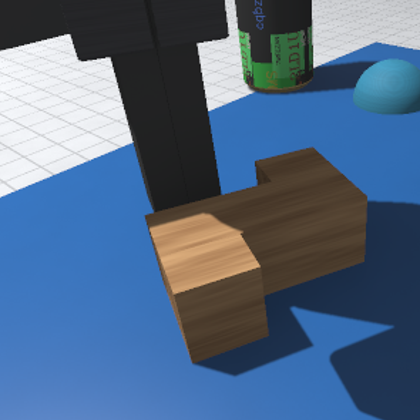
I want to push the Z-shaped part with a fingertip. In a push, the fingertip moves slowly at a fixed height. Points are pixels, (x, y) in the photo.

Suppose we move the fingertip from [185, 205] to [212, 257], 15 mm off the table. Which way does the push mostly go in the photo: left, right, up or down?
down

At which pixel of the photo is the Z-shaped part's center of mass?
[261, 239]

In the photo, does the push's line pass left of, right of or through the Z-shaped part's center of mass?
Left of it

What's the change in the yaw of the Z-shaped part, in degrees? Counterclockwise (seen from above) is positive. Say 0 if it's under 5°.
27
